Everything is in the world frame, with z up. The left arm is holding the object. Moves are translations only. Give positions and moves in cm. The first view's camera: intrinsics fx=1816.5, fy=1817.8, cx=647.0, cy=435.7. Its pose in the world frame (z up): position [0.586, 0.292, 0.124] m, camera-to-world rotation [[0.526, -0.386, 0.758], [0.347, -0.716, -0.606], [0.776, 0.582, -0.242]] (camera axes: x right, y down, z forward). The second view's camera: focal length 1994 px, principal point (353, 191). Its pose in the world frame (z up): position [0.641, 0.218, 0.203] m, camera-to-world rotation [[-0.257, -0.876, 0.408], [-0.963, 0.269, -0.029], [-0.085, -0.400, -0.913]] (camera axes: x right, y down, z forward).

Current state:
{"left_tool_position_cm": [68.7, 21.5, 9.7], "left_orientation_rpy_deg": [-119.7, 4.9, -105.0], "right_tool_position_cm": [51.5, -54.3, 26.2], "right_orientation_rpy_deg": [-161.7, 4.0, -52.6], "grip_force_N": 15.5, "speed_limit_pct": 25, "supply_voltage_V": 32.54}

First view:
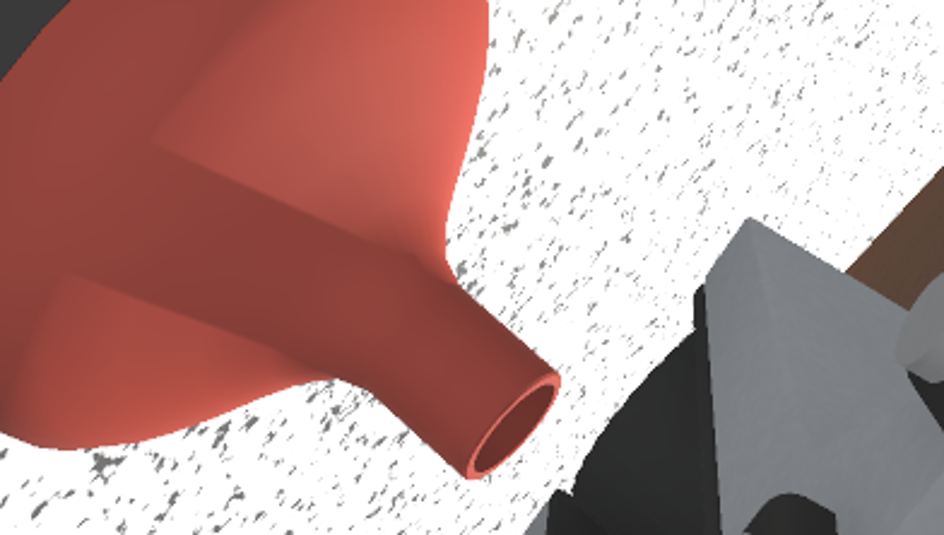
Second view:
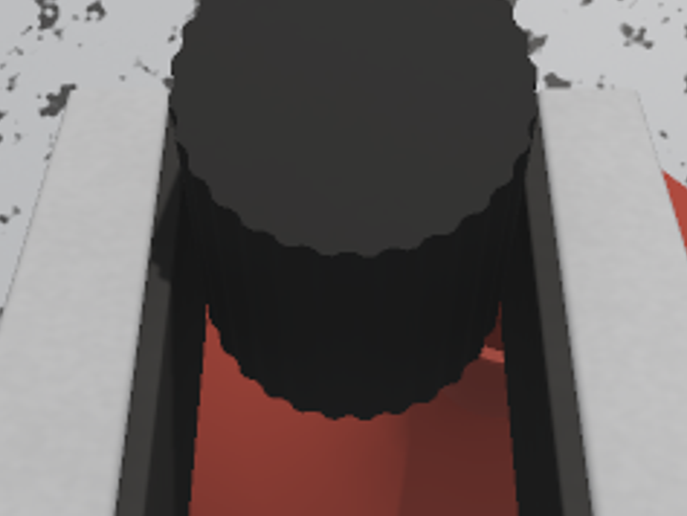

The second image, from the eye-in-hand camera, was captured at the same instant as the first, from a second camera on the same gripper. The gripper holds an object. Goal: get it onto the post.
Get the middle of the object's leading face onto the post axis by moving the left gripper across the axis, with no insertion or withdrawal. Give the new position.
[68.7, 20.5, 9.6]
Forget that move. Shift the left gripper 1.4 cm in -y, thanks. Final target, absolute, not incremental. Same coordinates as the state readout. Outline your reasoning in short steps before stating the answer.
Now at [68.7, 21.5, 9.7]
Move by [0.0, -1.4, 0.0]
x: 68.7 + 0.0 = 68.7
y: 21.5 - 1.4 = 20.1
z: 9.7 + 0.0 = 9.7
Final answer: [68.7, 20.1, 9.7]
